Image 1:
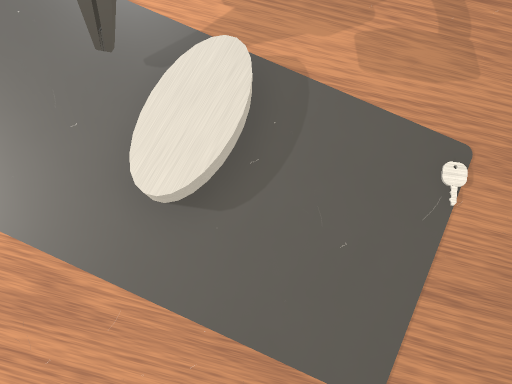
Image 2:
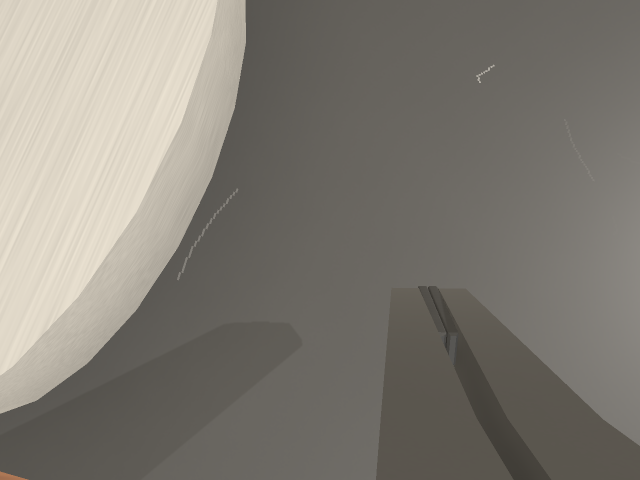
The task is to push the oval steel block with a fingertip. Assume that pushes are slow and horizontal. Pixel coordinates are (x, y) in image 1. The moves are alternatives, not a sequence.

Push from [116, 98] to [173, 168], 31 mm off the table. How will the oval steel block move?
It slides, and turns counterclockwise by about 35° (seen from above).

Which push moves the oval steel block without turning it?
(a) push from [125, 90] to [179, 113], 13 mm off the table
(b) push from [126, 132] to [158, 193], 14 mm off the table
(a)

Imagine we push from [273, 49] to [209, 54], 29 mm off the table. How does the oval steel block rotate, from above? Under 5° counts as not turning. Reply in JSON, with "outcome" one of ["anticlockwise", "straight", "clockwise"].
{"outcome": "anticlockwise"}

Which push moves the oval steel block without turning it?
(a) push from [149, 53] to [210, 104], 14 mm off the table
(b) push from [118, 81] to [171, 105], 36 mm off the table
(b)

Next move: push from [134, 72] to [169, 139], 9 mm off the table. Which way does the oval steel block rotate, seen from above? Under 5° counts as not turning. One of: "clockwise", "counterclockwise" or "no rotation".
counterclockwise
